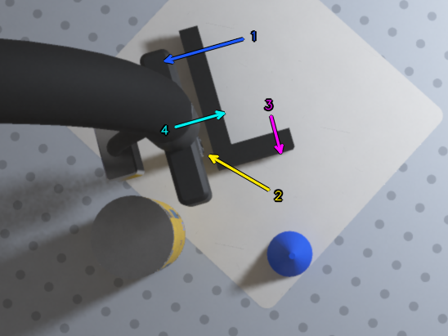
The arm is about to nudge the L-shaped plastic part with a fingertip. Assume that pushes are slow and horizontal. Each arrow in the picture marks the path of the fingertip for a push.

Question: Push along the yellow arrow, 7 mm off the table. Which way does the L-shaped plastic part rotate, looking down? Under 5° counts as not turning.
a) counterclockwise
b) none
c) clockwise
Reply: c
